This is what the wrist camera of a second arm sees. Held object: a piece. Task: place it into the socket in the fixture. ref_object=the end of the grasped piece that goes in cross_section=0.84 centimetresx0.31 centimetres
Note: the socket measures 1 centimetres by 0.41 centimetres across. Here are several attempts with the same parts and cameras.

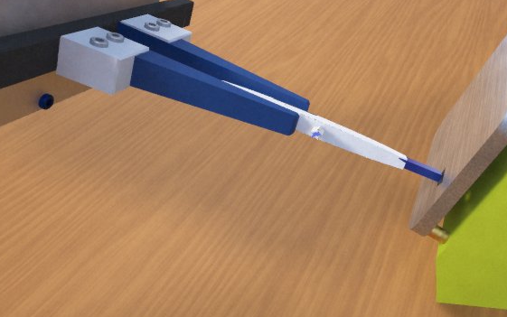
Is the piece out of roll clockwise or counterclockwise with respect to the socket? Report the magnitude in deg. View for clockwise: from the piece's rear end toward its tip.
counterclockwise, 26 degrees
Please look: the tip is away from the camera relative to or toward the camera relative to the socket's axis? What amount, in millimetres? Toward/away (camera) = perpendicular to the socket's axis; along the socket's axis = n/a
away, 2 mm
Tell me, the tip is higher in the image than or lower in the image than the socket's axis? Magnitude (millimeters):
0 mm
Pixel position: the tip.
(439, 176)
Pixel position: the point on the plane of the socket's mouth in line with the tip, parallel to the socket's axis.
(440, 177)

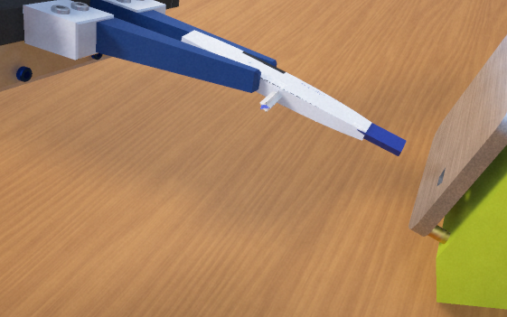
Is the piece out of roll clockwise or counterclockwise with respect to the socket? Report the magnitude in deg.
counterclockwise, 1 degree
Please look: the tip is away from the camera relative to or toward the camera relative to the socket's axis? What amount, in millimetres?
toward, 1 mm
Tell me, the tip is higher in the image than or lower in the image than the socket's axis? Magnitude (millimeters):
higher, 2 mm
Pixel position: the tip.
(402, 149)
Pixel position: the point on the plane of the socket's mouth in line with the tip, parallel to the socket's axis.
(443, 174)

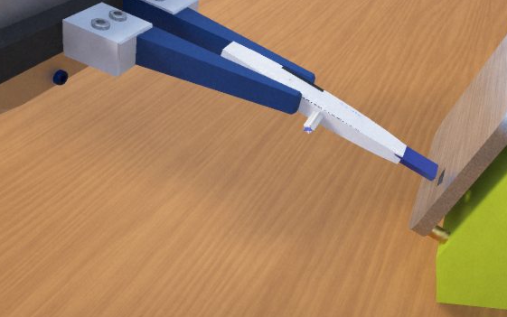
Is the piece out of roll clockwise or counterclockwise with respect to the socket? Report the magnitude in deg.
0 degrees
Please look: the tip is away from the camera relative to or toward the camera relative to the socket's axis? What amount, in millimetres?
0 mm
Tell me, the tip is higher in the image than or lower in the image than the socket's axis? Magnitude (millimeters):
0 mm
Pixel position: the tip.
(434, 174)
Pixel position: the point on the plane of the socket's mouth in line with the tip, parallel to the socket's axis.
(440, 178)

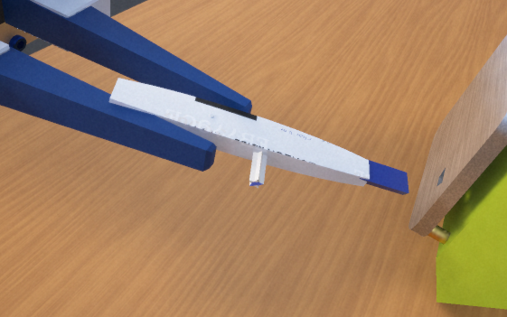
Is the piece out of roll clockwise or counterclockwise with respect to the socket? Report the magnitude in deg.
clockwise, 6 degrees
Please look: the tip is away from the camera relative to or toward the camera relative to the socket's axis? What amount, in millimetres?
toward, 23 mm
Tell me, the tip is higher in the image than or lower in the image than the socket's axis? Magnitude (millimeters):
lower, 8 mm
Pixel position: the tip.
(405, 185)
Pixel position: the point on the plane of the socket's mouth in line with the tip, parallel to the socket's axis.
(441, 206)

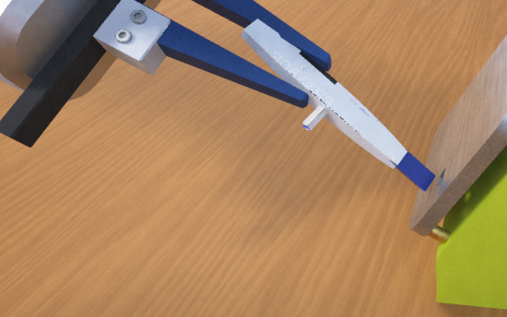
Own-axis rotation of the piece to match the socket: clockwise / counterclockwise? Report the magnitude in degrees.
counterclockwise, 21 degrees
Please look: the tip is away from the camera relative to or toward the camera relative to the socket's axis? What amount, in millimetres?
away, 2 mm
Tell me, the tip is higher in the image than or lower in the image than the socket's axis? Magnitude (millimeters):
lower, 4 mm
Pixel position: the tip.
(428, 185)
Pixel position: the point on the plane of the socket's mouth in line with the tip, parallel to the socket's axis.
(433, 188)
